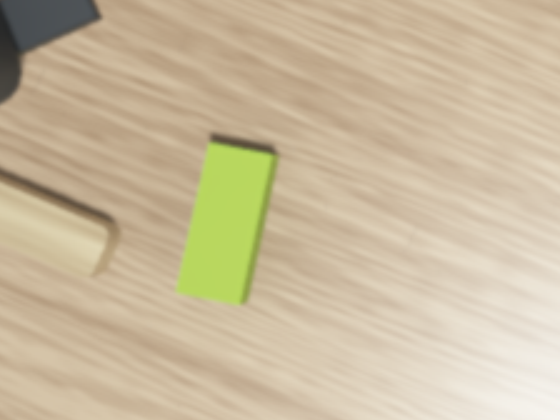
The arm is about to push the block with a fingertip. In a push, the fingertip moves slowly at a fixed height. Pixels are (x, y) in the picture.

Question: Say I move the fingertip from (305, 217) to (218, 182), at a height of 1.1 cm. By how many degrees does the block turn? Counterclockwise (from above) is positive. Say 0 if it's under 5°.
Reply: 44
